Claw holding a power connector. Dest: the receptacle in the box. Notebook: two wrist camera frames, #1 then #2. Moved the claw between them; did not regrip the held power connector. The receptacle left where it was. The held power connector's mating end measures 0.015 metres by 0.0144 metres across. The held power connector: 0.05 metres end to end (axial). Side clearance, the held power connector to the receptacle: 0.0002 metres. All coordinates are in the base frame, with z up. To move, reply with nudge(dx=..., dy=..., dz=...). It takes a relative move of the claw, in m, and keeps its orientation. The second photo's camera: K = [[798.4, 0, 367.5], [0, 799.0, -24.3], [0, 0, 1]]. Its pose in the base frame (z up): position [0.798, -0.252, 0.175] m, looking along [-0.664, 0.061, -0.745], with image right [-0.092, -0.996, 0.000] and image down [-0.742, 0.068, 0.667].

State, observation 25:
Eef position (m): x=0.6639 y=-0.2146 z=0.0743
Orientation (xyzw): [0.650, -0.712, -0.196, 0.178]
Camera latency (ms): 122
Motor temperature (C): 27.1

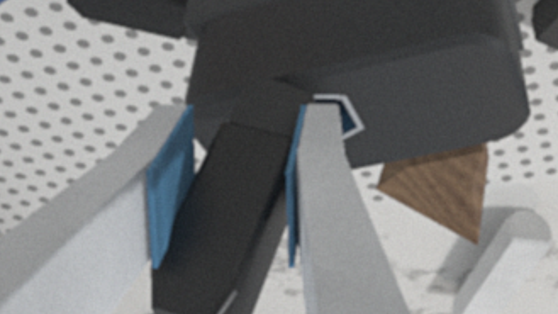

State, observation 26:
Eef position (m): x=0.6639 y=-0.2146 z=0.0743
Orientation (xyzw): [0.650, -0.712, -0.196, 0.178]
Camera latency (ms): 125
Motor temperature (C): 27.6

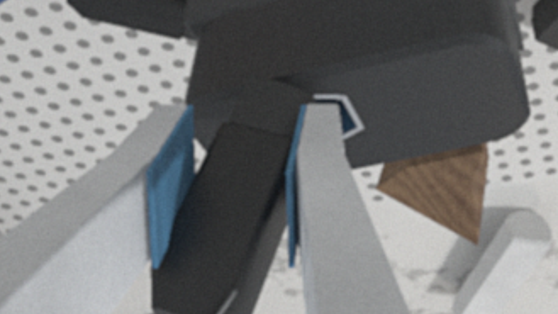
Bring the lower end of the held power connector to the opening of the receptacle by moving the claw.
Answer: nudge(dx=-0.0106, dy=-0.0061, dz=-0.0028)
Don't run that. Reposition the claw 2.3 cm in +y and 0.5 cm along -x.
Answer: nudge(dx=-0.0050, dy=0.0230, dz=0.0000)
